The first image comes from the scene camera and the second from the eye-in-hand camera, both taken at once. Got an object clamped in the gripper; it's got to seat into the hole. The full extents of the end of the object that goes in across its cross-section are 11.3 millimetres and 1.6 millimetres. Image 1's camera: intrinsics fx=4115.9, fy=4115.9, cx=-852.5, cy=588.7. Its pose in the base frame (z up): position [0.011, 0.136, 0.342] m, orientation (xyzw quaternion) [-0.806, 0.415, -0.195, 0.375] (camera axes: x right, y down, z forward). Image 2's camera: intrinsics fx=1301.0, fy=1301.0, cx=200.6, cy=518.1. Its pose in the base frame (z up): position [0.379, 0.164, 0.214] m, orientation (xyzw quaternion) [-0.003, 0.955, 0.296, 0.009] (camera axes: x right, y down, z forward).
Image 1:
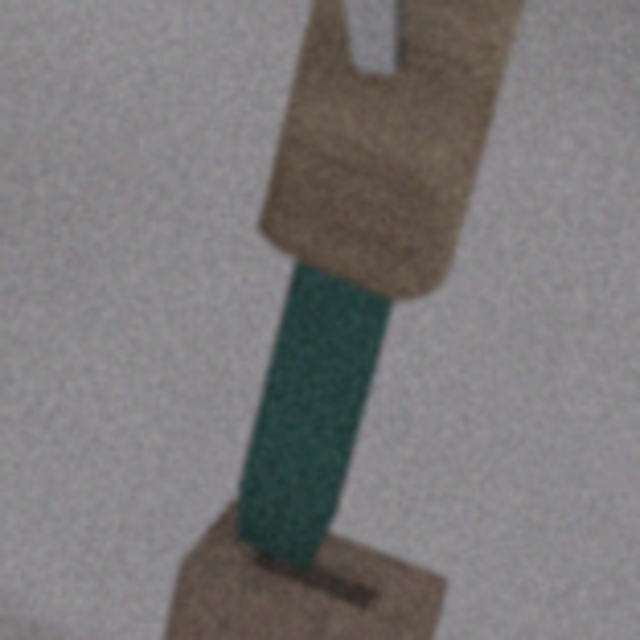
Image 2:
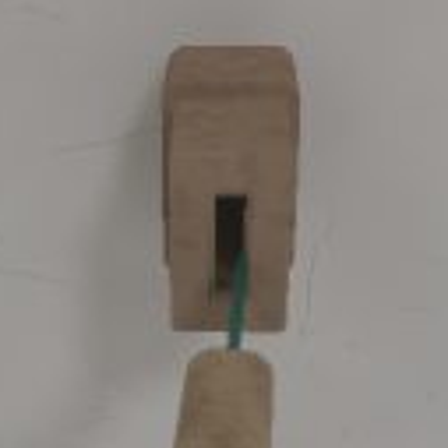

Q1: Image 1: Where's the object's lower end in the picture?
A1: (272, 554)

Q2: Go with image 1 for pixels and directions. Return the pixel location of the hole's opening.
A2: (314, 571)

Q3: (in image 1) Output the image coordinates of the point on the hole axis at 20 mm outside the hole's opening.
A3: (347, 431)

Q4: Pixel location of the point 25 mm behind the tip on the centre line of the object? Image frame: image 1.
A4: (320, 373)

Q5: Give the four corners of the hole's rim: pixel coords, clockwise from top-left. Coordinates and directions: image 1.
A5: (264, 539), (380, 585), (365, 604), (248, 558)

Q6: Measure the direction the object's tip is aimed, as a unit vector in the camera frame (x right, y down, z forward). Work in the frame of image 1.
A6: [-0.04, 0.79, 0.61]

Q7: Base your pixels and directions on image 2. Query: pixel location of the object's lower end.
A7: (240, 281)

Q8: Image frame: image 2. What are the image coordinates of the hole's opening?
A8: (229, 246)

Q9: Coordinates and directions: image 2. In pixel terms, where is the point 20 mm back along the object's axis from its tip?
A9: (233, 346)

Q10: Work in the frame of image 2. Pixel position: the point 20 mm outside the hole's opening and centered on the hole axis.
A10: (229, 310)

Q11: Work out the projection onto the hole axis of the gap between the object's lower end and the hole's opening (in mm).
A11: 1.3

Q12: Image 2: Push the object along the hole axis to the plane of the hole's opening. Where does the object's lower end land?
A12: (240, 277)

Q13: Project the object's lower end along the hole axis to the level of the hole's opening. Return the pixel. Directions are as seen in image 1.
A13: (270, 563)

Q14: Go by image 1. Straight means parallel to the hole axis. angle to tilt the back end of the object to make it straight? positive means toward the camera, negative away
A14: +2.7°

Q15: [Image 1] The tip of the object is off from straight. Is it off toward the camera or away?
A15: toward

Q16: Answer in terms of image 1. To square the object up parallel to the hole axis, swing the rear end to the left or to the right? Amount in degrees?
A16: 1.3° left

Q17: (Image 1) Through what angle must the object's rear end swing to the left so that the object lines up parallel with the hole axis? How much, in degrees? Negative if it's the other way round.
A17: 1.3

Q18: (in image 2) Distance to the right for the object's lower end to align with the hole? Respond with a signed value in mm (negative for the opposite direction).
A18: -1.4

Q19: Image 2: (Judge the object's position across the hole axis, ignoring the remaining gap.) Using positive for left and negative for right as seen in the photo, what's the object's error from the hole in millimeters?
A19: -1.4 mm
